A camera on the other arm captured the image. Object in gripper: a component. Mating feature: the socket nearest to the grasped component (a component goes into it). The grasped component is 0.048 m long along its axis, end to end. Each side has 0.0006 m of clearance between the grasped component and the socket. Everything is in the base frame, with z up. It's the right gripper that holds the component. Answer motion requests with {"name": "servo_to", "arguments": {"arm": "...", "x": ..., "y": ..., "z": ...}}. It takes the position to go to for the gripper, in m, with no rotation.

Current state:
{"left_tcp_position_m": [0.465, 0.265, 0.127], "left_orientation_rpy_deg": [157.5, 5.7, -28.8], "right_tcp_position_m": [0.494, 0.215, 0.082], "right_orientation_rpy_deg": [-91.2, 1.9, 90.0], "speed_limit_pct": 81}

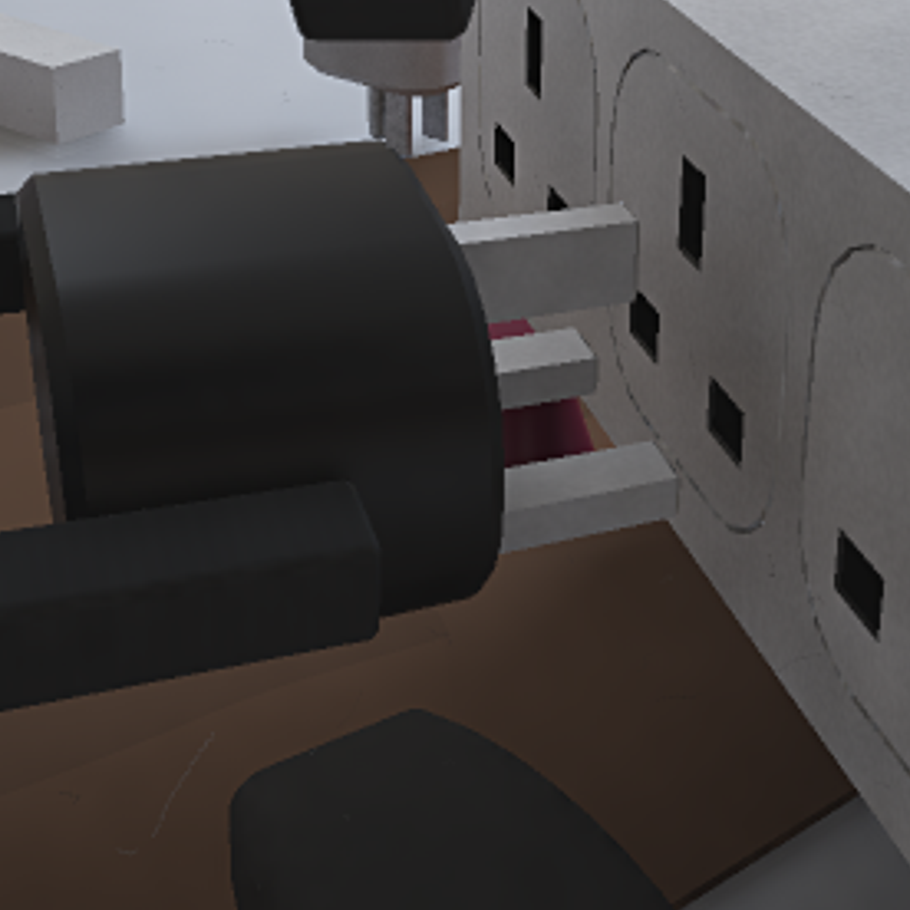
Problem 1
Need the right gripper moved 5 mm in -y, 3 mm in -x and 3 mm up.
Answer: {"name": "servo_to", "arguments": {"arm": "right", "x": 0.491, "y": 0.210, "z": 0.085}}
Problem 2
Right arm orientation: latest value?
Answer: [-91.2, 1.9, 90.0]
